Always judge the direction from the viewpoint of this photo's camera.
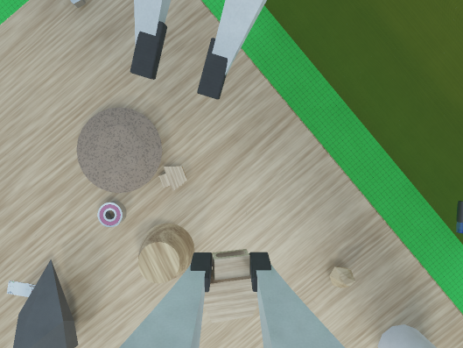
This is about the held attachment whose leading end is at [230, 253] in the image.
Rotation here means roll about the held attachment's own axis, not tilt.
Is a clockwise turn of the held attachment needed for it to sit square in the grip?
yes
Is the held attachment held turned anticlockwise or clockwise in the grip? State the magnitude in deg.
12° anticlockwise
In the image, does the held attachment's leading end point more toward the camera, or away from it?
toward
